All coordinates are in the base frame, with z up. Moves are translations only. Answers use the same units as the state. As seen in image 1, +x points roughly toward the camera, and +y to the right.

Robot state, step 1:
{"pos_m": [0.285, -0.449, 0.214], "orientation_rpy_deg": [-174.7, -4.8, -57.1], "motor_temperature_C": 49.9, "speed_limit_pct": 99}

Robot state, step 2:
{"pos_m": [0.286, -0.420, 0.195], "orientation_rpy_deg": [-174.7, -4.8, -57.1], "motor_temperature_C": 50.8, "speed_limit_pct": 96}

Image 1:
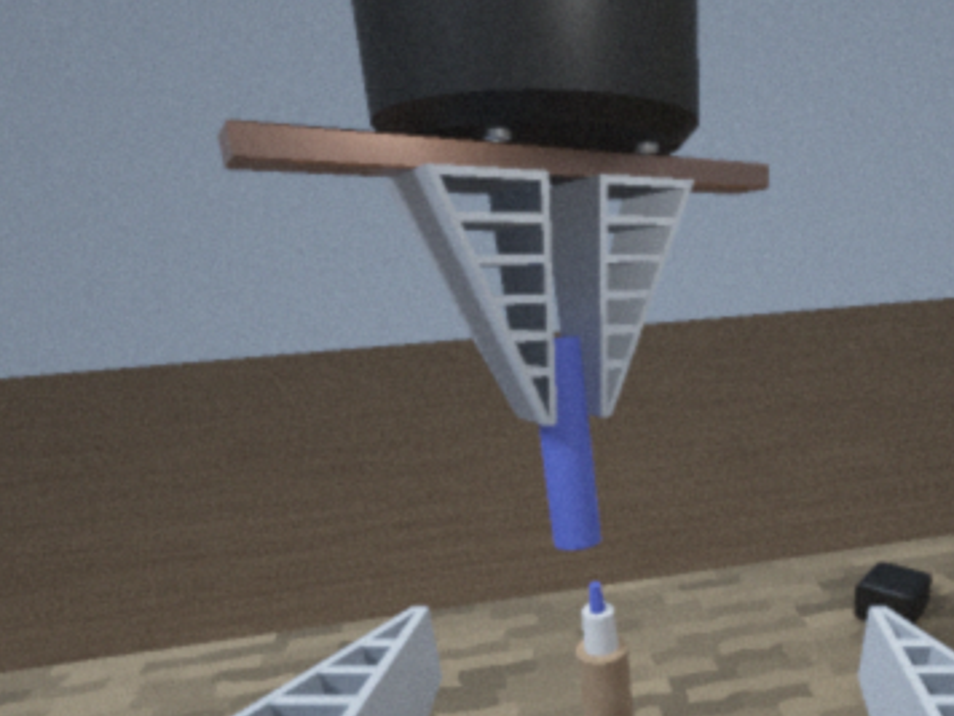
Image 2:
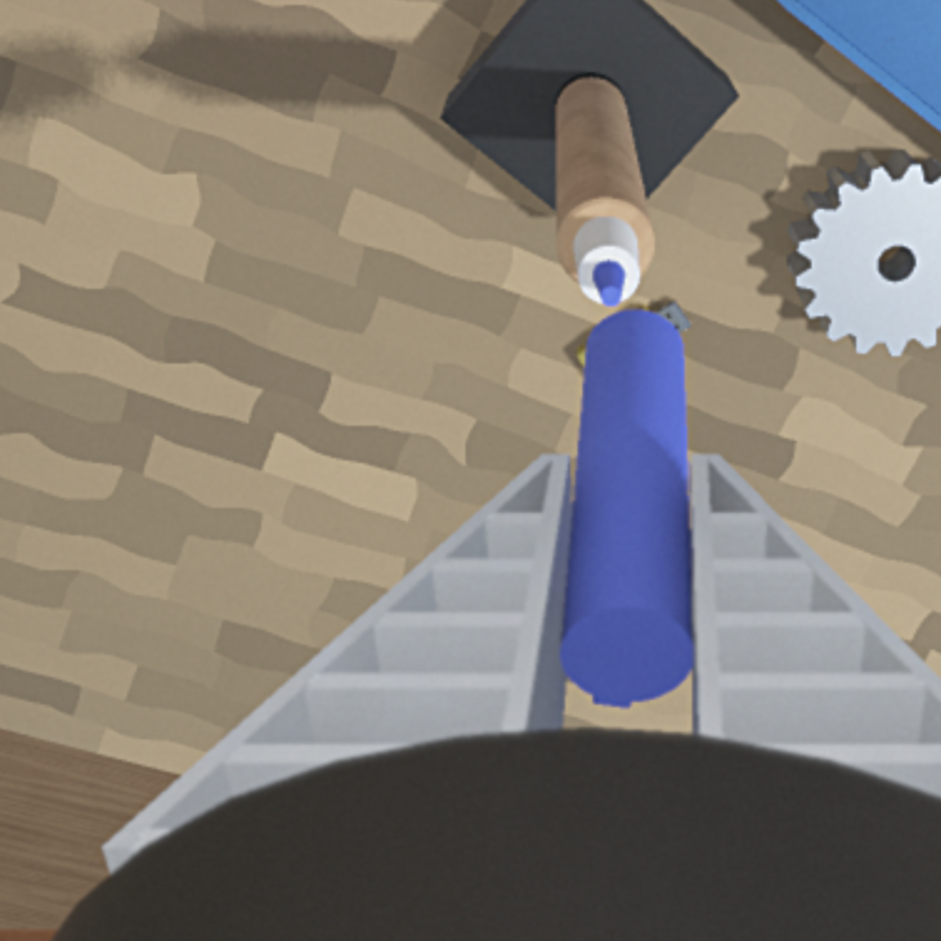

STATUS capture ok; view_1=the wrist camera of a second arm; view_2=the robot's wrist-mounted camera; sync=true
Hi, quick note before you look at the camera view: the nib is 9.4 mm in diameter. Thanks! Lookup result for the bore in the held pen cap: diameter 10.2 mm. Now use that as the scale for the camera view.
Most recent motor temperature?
50.8 C

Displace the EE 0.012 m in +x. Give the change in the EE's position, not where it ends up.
[0.012, 0.000, 0.000]
